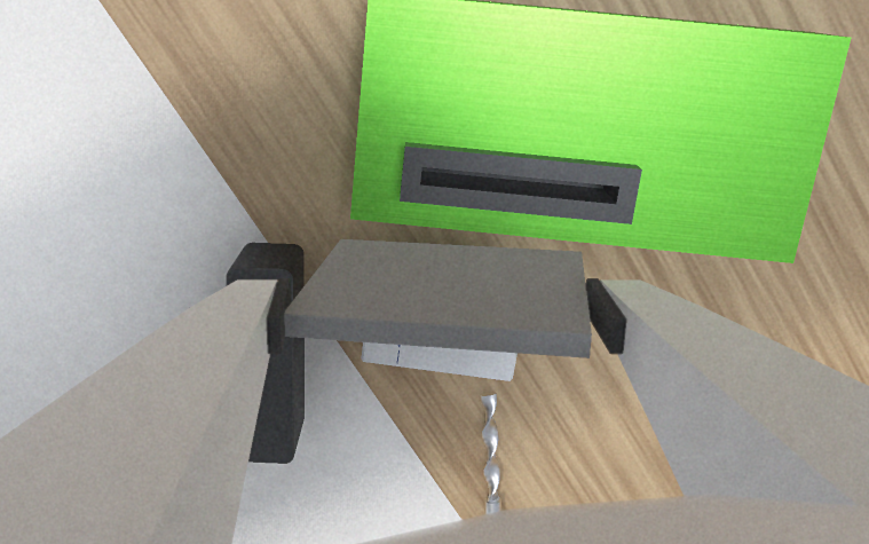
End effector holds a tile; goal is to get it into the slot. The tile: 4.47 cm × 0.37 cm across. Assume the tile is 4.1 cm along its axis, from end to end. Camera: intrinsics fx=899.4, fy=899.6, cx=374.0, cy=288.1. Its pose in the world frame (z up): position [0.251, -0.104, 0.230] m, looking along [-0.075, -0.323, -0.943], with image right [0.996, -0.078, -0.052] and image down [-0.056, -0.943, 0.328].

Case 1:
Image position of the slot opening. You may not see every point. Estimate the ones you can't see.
[519, 185]

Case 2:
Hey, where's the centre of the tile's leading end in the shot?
[458, 254]

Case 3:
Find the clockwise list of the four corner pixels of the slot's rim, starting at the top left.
[422, 167], [619, 186], [616, 204], [420, 184]

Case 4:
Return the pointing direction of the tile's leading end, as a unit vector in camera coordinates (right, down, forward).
[0.18, -0.33, 0.93]

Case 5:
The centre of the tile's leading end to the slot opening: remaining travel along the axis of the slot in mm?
Hard to tell from nearly end-on: roughly 38 to 60 mm. A side view would settle it.

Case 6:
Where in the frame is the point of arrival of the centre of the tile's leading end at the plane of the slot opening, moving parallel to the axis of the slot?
[451, 200]

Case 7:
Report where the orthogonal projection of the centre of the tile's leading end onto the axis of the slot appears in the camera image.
[542, 236]

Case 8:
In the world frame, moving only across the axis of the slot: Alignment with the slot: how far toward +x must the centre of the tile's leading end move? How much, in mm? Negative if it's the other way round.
16

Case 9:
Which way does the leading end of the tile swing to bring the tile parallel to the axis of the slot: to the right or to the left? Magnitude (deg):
left, 7 degrees

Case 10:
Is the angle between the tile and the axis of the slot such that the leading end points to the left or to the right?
right

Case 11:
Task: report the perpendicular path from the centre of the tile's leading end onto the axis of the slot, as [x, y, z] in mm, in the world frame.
[15.6, 2.4, 0.0]

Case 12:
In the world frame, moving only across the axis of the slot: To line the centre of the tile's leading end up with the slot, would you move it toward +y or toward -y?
+y

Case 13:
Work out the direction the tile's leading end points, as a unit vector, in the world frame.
[0.13, -0.01, -0.99]

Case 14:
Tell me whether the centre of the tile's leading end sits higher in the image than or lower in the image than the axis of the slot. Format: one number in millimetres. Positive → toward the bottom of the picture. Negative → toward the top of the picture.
4

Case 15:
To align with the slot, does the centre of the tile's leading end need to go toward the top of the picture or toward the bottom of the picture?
up

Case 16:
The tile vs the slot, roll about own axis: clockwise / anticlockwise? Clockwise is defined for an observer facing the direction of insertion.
anticlockwise

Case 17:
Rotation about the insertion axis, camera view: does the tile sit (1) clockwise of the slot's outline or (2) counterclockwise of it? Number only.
2

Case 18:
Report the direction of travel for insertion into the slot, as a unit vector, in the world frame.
[0.00, 0.00, -1.00]
